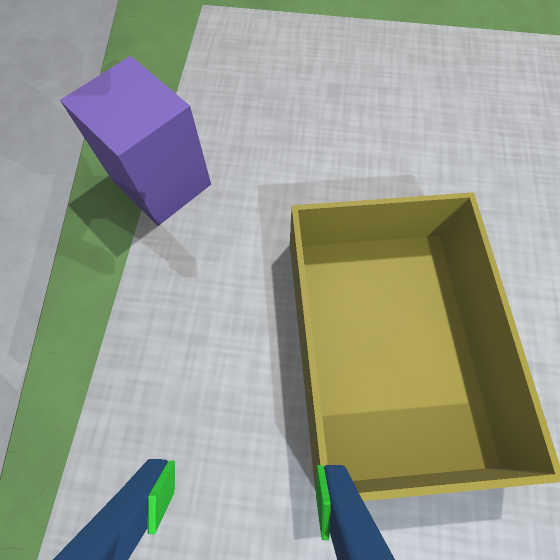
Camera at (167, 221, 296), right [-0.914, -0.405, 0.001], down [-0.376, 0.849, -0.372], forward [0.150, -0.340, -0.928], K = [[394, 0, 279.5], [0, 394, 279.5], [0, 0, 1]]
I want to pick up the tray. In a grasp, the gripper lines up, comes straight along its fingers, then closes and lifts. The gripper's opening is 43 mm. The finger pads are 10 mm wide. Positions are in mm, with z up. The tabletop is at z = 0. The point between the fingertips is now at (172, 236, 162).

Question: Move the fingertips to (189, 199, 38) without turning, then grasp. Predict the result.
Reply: A finger hits the tray on the way in.

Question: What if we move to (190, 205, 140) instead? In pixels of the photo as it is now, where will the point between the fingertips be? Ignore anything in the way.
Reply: (243, 373)

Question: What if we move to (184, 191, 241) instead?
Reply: (260, 208)
